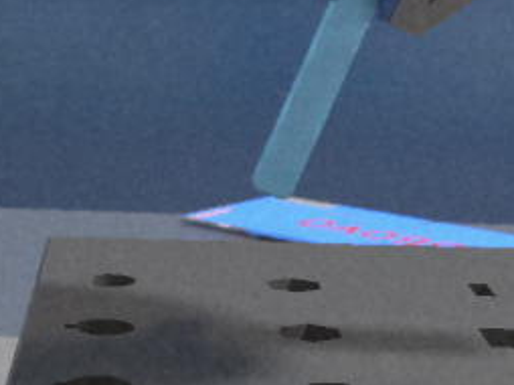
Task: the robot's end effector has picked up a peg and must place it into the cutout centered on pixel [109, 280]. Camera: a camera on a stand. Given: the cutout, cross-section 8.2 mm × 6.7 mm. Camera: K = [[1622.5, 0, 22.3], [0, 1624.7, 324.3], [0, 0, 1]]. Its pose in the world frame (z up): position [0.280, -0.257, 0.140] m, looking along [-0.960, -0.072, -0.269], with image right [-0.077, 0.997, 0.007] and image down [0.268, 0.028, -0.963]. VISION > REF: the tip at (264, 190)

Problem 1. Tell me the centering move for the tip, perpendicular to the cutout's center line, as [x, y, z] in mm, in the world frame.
[-16.6, -21.8, 0.0]

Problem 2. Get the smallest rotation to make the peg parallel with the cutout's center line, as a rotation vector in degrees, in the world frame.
[21, -1, 0]

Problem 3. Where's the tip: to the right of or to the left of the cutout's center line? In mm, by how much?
22 mm right

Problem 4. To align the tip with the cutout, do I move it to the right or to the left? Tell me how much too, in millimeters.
22 mm left

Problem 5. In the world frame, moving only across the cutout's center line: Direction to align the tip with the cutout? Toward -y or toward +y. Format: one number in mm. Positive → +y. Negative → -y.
-22

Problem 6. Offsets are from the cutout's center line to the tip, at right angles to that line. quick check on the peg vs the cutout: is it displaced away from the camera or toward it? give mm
toward the camera, 16 mm

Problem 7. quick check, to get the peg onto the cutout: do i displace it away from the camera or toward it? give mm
away from the camera, 16 mm

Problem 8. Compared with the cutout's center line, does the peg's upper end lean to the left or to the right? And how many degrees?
21 deg right

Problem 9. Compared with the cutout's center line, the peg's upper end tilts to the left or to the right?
Right

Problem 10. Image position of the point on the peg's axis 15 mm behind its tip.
(309, 91)

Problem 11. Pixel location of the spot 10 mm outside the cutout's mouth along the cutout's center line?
(111, 216)

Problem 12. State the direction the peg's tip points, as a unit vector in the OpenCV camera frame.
[-0.37, 0.89, 0.29]

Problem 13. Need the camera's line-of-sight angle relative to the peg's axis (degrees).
81

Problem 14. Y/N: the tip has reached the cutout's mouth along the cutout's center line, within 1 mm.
No

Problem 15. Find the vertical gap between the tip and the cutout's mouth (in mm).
18

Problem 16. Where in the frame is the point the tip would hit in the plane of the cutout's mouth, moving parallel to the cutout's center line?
(259, 312)
